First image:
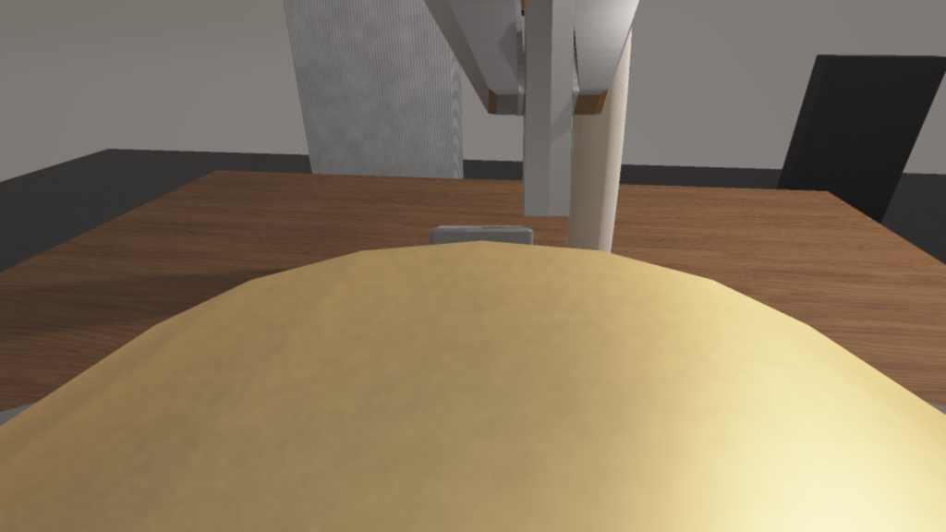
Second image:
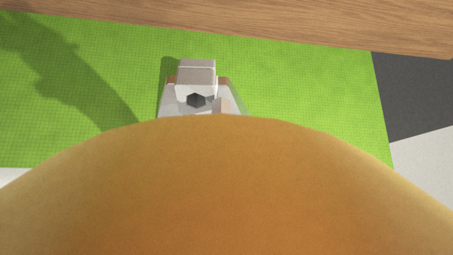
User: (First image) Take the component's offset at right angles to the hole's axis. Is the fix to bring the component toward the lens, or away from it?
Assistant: Toward the lens, 1.7 mm.

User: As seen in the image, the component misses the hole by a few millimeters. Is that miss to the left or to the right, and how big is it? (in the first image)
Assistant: To the right, 13.8 mm
